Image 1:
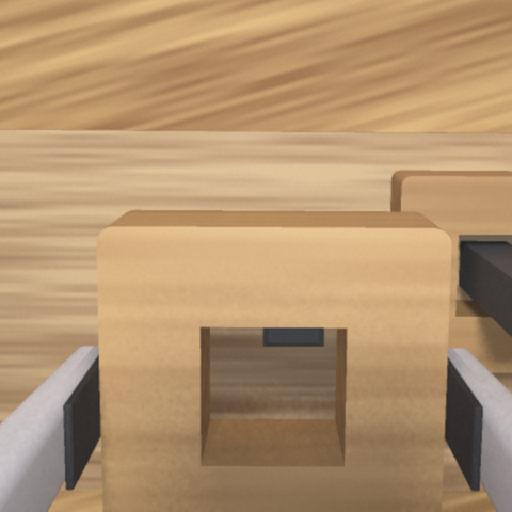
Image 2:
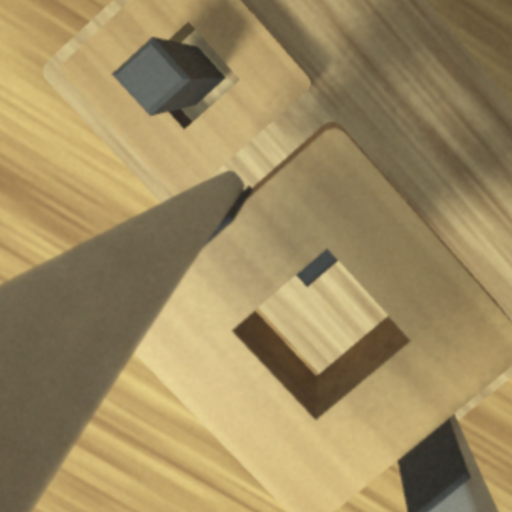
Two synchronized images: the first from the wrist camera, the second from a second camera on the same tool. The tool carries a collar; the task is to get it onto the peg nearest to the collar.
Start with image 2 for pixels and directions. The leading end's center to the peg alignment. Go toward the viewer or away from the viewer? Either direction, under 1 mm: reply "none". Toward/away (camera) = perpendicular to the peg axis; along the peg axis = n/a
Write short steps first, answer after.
Image 2: leading end at [321, 301], peg at [309, 252]
Image 1: leading end at [273, 358], peg at [294, 318]
Let g be the gap along the axis, d the offset away from image 2's camera, and s the offset to the right in image 2
s ≈ 2.8 mm
In image 2 it looks 9.0 mm out along the axis: 0.28 g + 0.96 d - 0.03 s = 9.0
In image 1 it looks 6.1 mm out along the axis: 0.29 g - 0.73 d + 0.62 s = 6.1
Solving: g = 22.4 mm, d = 2.9 mm
So: toward
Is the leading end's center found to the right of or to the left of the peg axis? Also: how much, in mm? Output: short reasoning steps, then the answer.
Leading end at [321, 301], peg at [309, 252]
Gap along the axis ≈ 22.3 mm
Pushed straight on, it lands at [321, 265]
Its miss has a component of 12.7 px to the right
Scale that way ≈ 4.49 px/mm
Offset = 12.7 / 4.49 = 2.8 mm
So: right, 2.8 mm
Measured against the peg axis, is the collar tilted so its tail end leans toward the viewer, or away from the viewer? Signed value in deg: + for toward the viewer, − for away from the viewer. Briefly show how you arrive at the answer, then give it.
Leading end at [321, 301]
10 mm back along its center line: [321, 322]
If it were straight, that would be at [321, 322]
The difference has a component of 0.2 px toward the viewer
At about 5.59 px/mm, that's 0.2 / 5.59 = 0.0 mm
Its tail end leans asin(0.0 / 10) = 0° that way
So: 0
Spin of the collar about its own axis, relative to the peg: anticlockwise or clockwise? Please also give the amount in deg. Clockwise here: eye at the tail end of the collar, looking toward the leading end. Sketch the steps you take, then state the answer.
Across its leading end, its midline runs from [224, 384] to [421, 216]
Matched to the peg, that would run from [224, 384] to [421, 216]
So it's rolled about 0°
So: 0°
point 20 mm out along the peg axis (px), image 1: [297, 354]
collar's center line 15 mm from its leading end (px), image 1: [273, 396]
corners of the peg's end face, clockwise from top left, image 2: [278, 250], [311, 221], [340, 254], [307, 282]
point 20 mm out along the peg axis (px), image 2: [307, 281]
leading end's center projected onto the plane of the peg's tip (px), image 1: [273, 318]
